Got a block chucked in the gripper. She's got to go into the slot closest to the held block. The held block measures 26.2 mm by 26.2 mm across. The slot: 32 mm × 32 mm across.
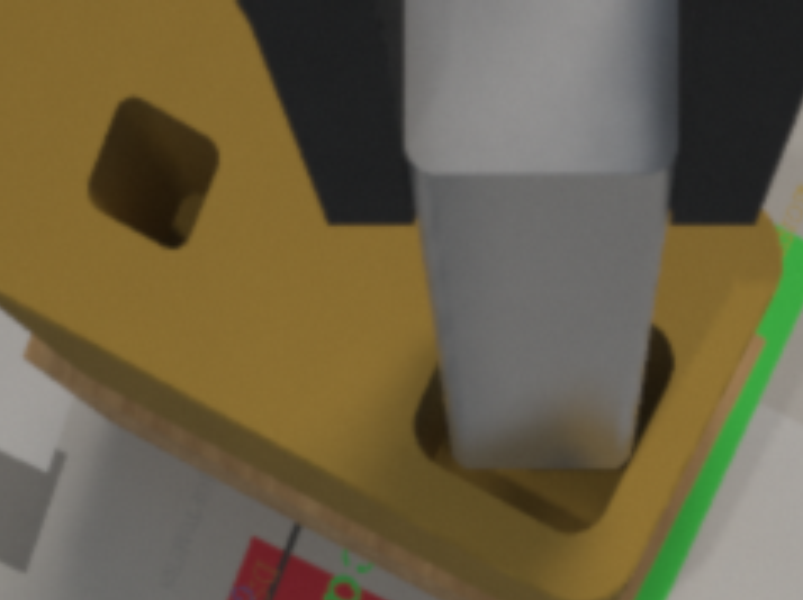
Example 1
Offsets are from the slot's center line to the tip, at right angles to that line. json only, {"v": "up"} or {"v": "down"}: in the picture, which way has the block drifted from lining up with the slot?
{"v": "up"}
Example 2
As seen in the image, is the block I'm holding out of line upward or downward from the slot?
upward
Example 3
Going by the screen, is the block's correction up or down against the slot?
The correction is down on the screen.
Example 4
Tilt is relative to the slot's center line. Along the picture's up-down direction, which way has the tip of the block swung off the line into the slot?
Downward
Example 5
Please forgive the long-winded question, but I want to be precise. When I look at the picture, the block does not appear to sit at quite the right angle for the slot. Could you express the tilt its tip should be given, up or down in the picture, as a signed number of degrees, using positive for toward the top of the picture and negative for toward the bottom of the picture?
+13°
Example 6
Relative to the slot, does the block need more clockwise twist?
Yes.
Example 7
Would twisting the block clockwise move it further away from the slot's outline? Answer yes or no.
No
